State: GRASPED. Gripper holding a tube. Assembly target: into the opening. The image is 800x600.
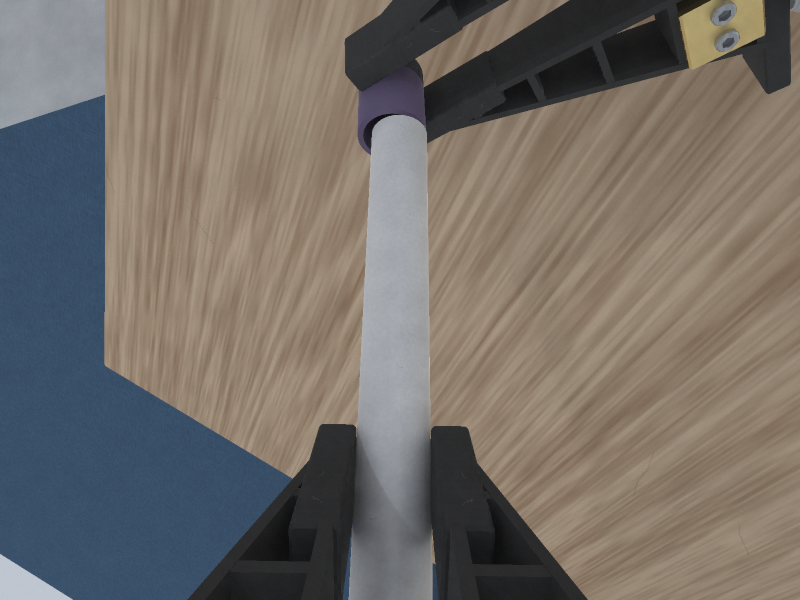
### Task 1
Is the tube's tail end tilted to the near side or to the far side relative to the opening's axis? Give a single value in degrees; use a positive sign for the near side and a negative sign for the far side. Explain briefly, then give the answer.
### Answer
Tip at (399, 135)
50 mm back along its center line: (396, 309)
If it were straight, that would be at (403, 306)
The difference has a component of 3.2 px to the far side
At about 2.19 px/mm, that's 3.2 / 2.19 = 1.5 mm
Its tail end leans asin(1.5 / 50) = 2° that way, so its tip points to the near side
Answer: -2

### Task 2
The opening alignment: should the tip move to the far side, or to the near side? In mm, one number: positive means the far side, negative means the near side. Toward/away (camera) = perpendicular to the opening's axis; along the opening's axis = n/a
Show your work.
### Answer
Tip at (399, 135), opening at (391, 136)
Gap along the axis ≈ 0.4 mm
Pushed straight in, it lands at (399, 134)
Its miss has a component of 1.2 px to the near side
Scale that way ≈ 2.89 px/mm
Offset = 1.2 / 2.89 = 0.4 mm
Answer: 0.4

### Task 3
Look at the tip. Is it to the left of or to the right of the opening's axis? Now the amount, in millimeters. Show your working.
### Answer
Tip at (399, 135), opening at (391, 136)
Gap along the axis ≈ 0.4 mm
Pushed straight in, it lands at (399, 134)
Its miss has a component of 7.5 px right
Scale that way ≈ 3.86 px/mm
Offset = 7.5 / 3.86 = 1.9 mm
Answer: right, 1.9 mm

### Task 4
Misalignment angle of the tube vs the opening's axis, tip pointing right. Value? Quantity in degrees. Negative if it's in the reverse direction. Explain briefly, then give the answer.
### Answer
Tip at (399, 135)
50 mm back along its center line: (396, 309)
If it were straight, that would be at (403, 306)
The difference has a component of 7.3 px left
At about 4.65 px/mm, that's 7.3 / 4.65 = 1.6 mm
Its tail end leans asin(1.6 / 50) = 2° that way, so its tip points right
Answer: 2

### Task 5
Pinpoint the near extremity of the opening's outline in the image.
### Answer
(391, 113)

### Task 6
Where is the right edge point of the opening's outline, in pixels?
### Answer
(420, 135)

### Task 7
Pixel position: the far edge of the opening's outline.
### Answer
(392, 156)

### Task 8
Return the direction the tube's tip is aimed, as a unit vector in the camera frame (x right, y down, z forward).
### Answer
[0.01, -0.89, 0.46]

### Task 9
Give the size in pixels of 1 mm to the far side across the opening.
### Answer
2.9

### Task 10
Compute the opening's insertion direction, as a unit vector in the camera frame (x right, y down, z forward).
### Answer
[-0.02, -0.88, 0.48]

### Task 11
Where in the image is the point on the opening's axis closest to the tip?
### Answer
(391, 137)
